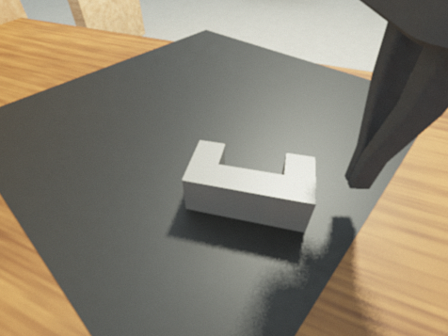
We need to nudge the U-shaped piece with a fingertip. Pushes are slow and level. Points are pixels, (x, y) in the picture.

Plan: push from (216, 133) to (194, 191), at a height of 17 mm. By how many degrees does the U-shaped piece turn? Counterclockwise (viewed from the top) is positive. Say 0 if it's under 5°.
42
